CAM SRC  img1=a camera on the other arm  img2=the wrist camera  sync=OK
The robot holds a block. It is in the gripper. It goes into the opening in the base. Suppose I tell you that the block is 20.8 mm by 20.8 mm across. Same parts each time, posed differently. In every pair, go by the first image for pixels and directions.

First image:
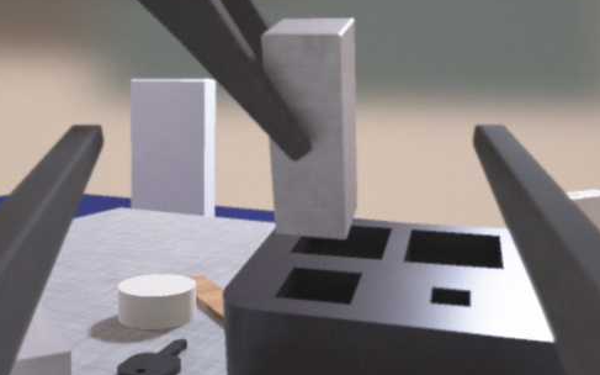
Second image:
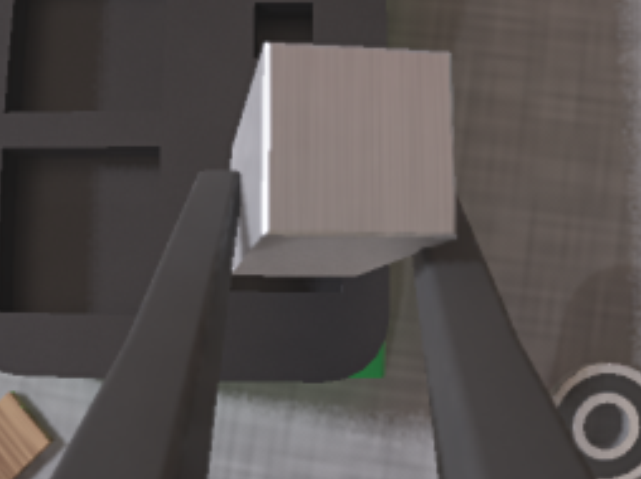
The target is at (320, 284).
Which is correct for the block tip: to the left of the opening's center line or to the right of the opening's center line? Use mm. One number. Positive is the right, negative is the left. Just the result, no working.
0
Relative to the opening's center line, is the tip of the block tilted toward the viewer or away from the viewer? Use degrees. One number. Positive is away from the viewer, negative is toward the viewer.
9
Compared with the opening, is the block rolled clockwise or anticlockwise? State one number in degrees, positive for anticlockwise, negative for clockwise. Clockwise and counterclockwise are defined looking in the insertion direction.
0
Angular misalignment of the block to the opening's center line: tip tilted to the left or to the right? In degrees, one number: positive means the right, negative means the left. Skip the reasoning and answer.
2

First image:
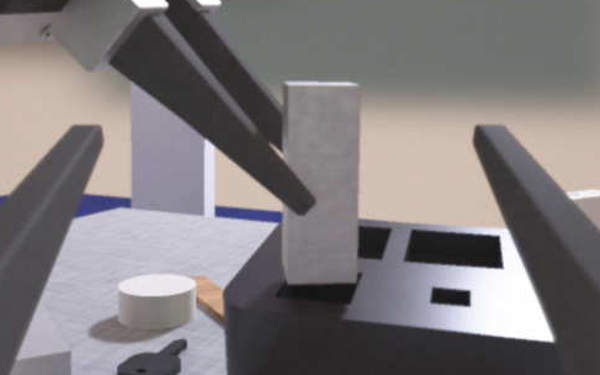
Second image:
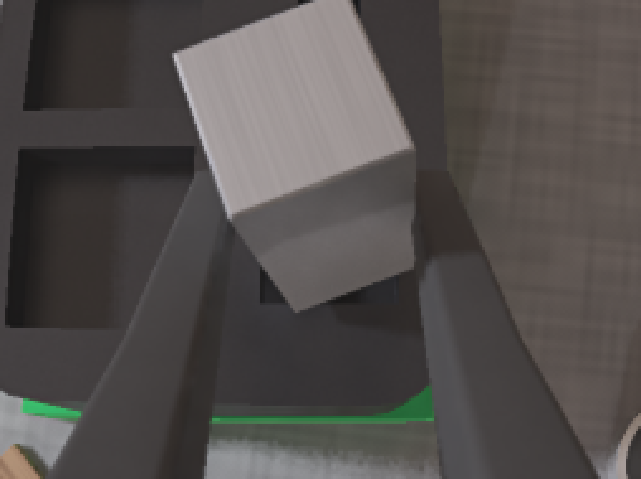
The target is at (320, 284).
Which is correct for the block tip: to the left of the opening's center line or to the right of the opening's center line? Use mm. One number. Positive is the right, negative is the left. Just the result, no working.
-1
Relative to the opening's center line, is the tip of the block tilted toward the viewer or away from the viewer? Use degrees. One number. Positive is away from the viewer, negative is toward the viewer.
-5
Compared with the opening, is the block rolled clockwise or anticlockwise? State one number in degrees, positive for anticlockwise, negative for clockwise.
20
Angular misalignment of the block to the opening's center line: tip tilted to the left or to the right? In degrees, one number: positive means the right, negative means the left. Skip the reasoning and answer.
-1

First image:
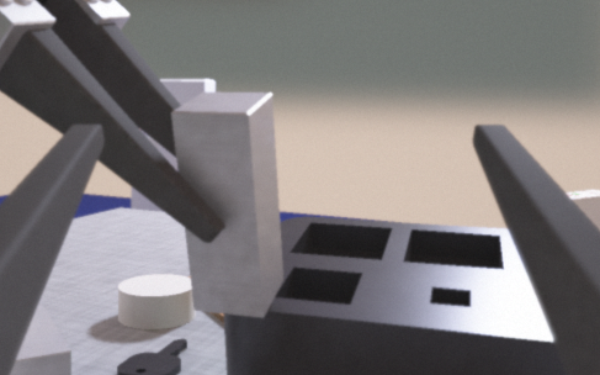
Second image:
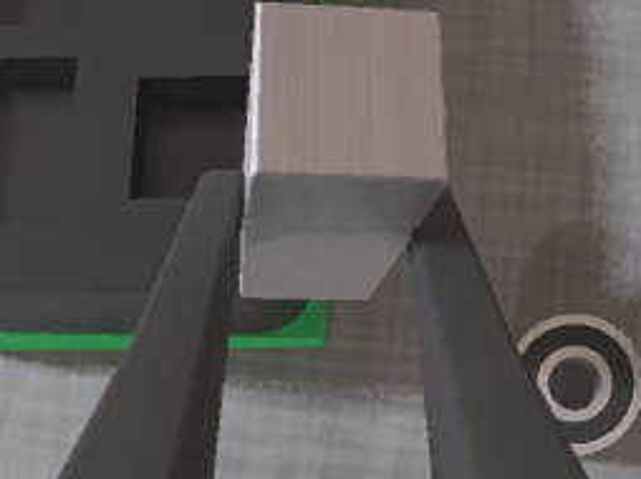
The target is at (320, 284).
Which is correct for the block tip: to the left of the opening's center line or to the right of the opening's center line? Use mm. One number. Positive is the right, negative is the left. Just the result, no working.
-24
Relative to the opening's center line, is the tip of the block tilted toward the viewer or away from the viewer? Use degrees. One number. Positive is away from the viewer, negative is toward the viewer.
6
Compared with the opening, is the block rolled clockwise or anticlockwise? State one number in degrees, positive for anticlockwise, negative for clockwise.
0
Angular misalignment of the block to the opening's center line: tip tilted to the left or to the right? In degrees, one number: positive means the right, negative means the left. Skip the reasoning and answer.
2

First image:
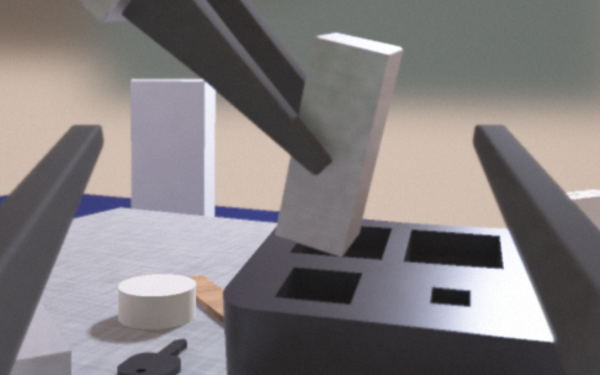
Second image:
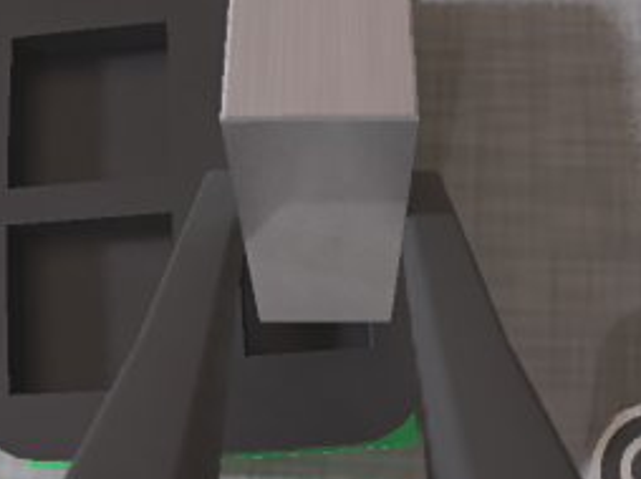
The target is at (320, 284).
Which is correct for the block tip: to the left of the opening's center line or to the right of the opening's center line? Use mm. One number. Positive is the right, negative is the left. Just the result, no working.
0
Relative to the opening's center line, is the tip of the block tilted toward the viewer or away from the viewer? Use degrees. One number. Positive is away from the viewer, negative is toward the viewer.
3
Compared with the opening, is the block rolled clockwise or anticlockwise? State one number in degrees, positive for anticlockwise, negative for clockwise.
-5
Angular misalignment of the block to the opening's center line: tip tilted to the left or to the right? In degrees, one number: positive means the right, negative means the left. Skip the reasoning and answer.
-12

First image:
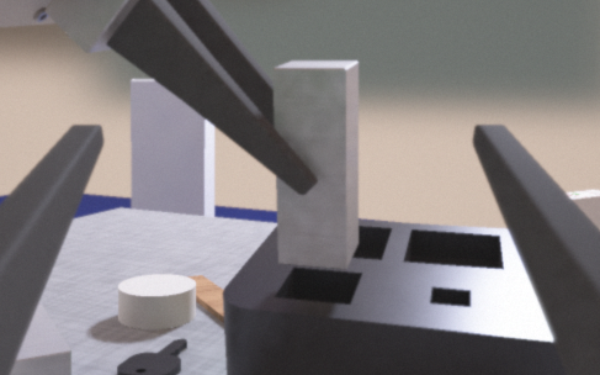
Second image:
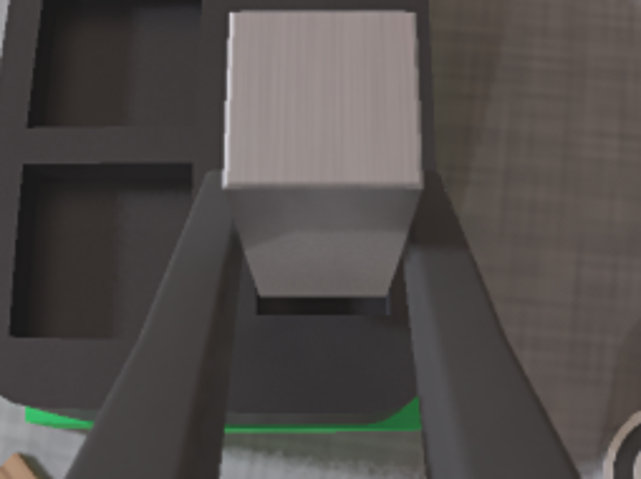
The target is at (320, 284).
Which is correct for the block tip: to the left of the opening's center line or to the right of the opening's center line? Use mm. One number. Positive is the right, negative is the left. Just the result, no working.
0
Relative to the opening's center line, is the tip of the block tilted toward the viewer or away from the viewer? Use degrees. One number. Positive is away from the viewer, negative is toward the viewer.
0
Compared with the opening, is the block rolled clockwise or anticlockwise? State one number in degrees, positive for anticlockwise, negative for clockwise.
0
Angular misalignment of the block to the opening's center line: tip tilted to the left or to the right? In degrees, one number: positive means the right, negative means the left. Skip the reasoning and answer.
0
